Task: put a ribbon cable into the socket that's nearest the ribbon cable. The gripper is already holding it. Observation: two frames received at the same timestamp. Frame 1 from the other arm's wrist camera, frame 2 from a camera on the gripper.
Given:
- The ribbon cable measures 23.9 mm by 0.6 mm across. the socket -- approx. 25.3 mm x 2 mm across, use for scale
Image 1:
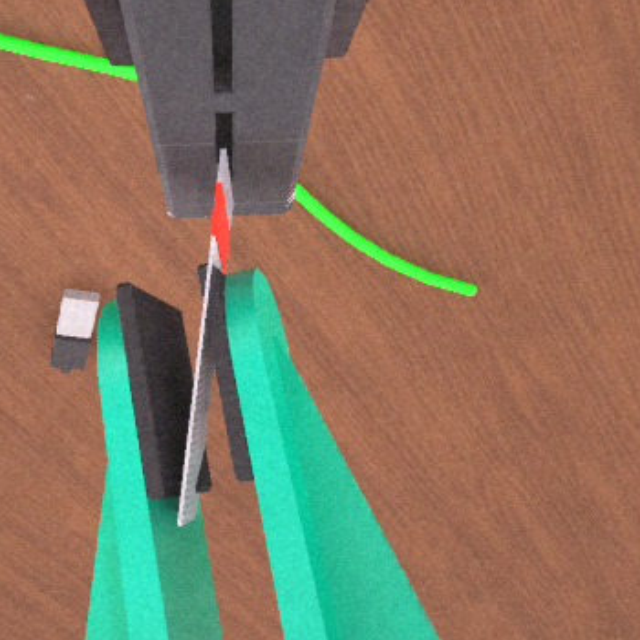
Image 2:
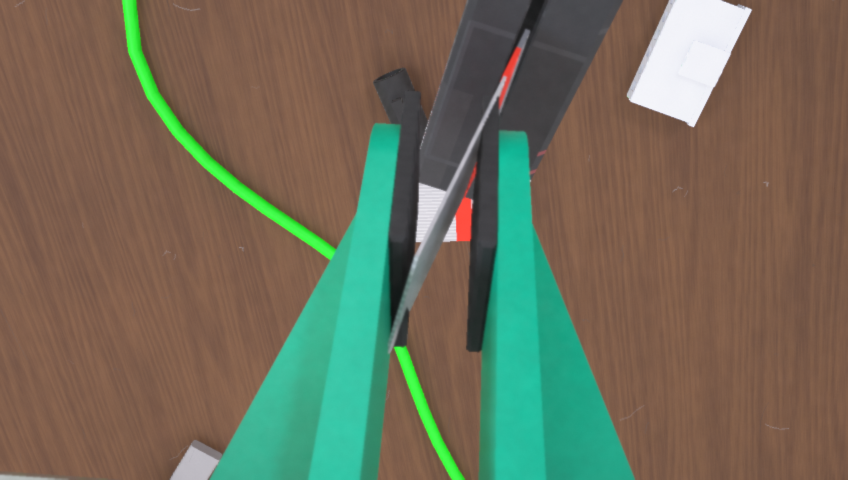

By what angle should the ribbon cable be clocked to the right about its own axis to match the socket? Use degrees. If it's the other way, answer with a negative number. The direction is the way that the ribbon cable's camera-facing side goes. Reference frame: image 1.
2

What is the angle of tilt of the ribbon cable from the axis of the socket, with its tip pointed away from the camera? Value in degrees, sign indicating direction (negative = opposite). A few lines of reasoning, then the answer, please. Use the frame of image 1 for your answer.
If it were straight, the ribbon cable would be seen about 73° from end-on
It's seen about 74° from end-on
Its rear end leans 74 - 73 = 1° further from the camera, so its tip points nearer to the camera
So: -1

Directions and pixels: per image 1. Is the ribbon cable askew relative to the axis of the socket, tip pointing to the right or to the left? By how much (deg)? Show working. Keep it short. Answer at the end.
Tip at (227,178)
30 mm back along its center line: (198,429)
If it were straight, that would be at (238,430)
The difference has a component of 40.4 px to the left
At about 8.76 px/mm, that's 40.4 / 8.76 = 4.6 mm
Its rear end leans asin(4.6 / 30) = 9° that way, so its tip points to the right
So: Right, 9°

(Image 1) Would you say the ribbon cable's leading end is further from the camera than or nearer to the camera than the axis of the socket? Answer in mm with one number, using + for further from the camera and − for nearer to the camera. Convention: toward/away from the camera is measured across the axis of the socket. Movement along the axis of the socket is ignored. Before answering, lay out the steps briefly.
Image 1: tip at (227,178), socket at (224,150)
Image 2: tip at (503,96), socket at (518,54)
Let g be the gap along the axis, d the offset away from image 1's camera, and s the offset to the right in image 1
s ≈ 0.2 mm
In image 1 it looks 3.5 mm out along the axis: 0.95 g + 0.31 d = 3.5
In image 2 it looks 6.0 mm out along the axis: 0.62 g + 0.77 d + 0.1 s = 6.0
Solving: g = 1.6 mm, d = 6.5 mm
So: 6.5

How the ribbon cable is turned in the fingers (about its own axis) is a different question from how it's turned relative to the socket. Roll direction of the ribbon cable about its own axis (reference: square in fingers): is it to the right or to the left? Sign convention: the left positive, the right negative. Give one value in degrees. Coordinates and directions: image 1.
-10
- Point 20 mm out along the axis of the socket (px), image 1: (232,319)
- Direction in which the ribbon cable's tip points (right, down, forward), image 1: [0.11, -0.94, 0.32]
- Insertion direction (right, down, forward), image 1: [-0.04, -0.94, 0.33]
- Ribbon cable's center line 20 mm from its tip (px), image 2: (457,193)
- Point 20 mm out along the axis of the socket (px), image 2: (495,158)
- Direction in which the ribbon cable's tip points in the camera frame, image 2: [0.36, -0.72, 0.59]
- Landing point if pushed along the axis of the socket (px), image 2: (505,89)
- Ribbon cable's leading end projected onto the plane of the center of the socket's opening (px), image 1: (227,166)
